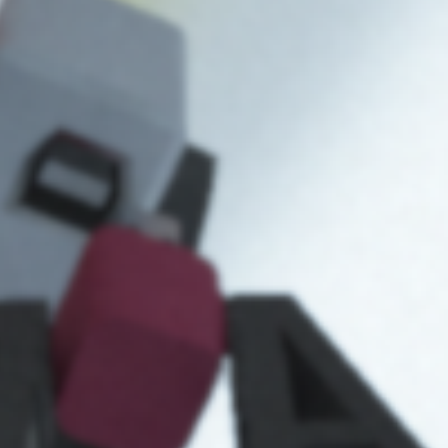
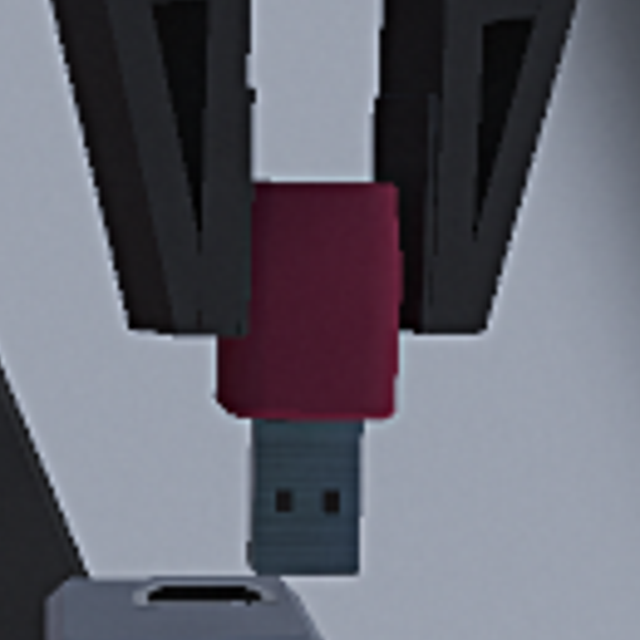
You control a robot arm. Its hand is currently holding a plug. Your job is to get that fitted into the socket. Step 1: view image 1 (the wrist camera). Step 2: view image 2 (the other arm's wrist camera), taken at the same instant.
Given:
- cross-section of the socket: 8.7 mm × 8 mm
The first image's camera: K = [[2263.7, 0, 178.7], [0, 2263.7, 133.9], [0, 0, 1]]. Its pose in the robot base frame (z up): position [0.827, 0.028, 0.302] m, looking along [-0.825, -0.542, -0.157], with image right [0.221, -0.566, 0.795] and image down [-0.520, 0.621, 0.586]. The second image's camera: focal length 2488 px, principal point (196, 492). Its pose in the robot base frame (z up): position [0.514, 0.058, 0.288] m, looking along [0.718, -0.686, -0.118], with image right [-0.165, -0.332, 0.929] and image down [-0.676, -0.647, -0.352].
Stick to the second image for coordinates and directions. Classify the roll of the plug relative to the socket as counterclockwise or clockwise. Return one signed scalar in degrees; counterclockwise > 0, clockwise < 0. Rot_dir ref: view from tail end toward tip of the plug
+2
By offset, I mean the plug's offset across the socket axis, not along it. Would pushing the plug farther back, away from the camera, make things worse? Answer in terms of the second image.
No
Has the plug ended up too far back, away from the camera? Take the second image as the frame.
No
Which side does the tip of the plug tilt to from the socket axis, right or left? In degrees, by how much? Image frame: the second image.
left, 2 degrees
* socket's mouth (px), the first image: (74, 186)
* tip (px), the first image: (136, 243)
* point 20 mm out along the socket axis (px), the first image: (63, 275)
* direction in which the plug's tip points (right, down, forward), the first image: [-0.03, -0.37, 0.93]
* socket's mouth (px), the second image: (203, 594)
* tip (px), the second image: (299, 568)
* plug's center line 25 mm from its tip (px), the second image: (308, 240)
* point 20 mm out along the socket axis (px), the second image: (200, 335)
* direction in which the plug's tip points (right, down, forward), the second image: [-0.02, 0.99, 0.12]
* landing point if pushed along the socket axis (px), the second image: (299, 597)
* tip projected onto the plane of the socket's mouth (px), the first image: (136, 234)
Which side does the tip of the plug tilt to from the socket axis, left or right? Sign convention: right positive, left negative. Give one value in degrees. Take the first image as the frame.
-2
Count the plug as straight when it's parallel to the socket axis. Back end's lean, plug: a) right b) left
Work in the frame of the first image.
a
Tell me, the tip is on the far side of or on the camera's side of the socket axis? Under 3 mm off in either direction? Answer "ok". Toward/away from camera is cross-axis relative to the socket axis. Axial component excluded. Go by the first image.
far side
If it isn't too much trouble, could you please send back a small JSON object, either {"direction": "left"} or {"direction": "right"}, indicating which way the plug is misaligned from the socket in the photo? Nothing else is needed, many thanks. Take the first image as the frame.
{"direction": "right"}
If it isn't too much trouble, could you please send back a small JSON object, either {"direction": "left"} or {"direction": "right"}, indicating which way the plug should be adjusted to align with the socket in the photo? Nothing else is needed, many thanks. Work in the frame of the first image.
{"direction": "left"}
